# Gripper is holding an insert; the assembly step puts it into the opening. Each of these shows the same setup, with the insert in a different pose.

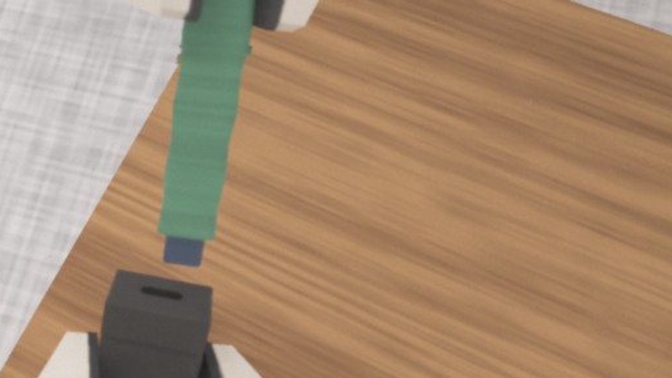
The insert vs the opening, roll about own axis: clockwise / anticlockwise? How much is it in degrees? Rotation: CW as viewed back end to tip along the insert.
Clockwise, 1°

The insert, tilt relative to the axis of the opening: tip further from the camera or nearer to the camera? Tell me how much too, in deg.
Nearer, 1°
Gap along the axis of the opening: 5.4 mm

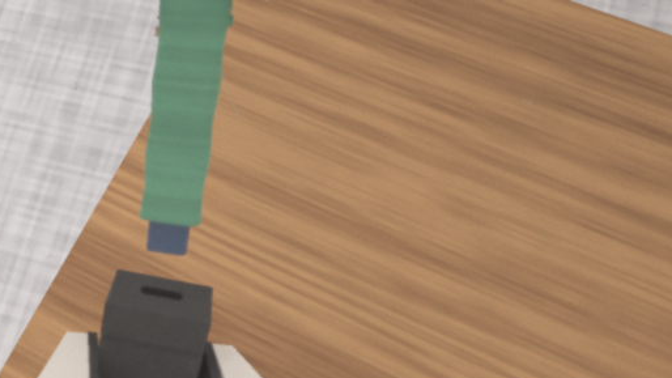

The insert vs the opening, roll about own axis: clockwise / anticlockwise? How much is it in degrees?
Clockwise, 6°

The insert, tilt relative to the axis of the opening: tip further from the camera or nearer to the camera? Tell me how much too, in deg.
Nearer, 3°
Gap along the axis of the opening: 8.6 mm

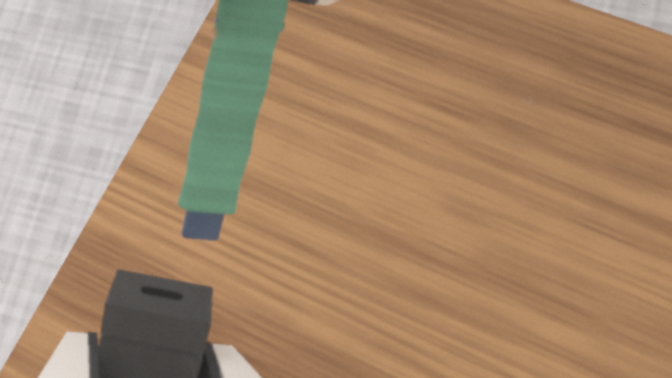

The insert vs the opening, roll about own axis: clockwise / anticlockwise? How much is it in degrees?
Anticlockwise, 15°

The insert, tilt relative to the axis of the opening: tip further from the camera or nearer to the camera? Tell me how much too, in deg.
0°
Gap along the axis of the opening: 8.4 mm

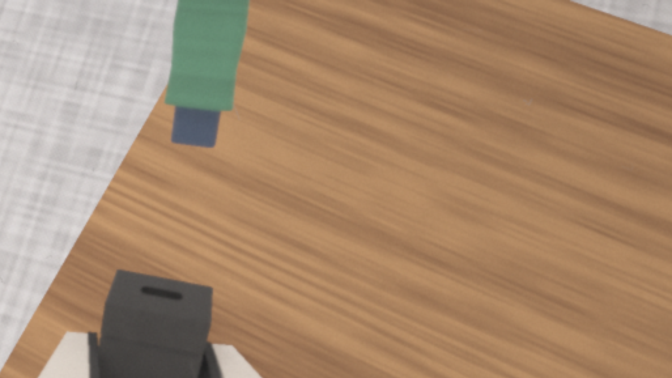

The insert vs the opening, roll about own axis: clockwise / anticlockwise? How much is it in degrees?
Clockwise, 6°

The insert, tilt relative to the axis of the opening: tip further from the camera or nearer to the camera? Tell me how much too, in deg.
0°
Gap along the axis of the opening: 24.0 mm

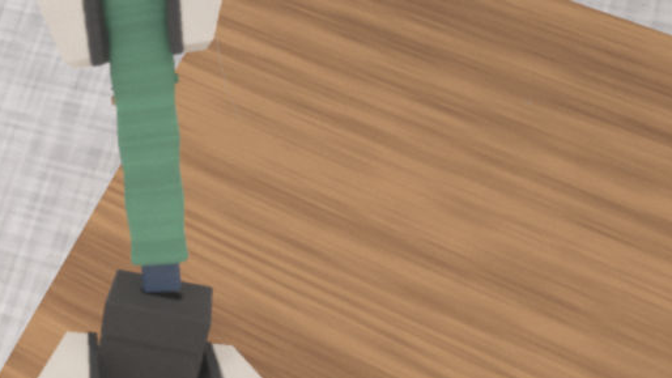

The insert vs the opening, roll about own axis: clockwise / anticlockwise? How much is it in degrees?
0°

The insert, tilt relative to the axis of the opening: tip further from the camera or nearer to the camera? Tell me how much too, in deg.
Nearer, 4°
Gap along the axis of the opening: 0.9 mm

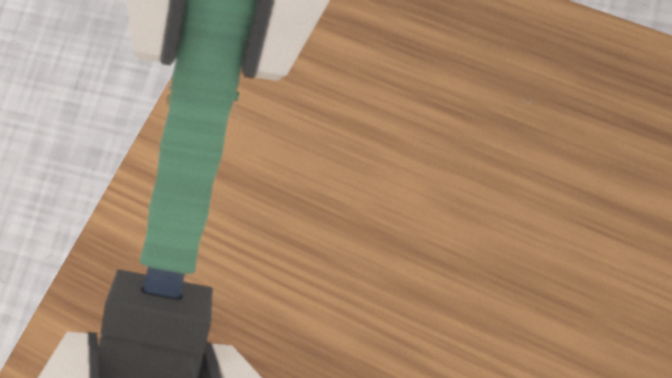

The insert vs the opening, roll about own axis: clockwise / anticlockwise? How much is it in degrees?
0°

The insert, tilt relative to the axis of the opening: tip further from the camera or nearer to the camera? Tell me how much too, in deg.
0°
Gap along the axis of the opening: 0.2 mm

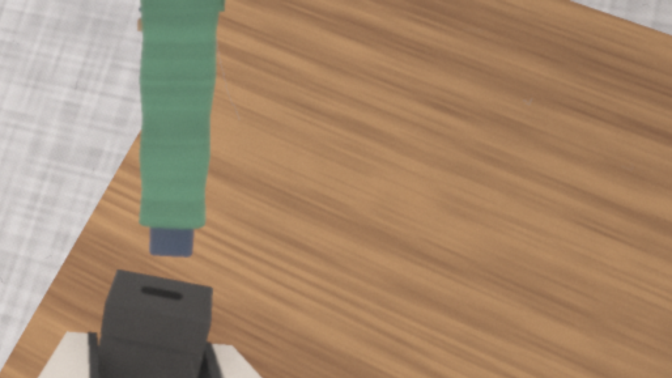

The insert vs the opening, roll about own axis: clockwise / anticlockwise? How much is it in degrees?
0°

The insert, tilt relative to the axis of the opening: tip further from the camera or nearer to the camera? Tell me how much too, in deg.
Further, 6°
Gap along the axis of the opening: 10.6 mm

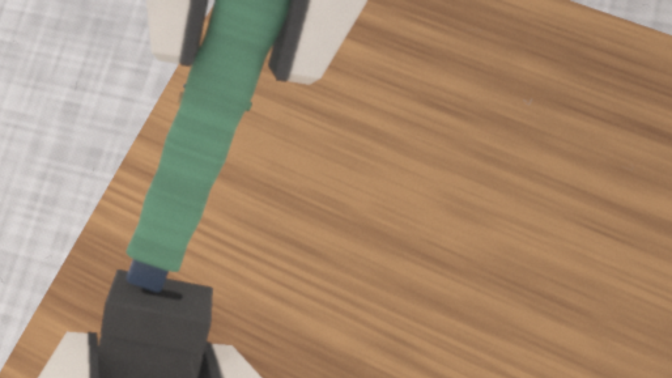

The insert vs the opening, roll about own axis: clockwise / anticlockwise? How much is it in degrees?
Anticlockwise, 1°

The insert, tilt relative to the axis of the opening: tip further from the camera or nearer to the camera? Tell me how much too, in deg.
Further, 4°
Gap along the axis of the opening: 0.6 mm
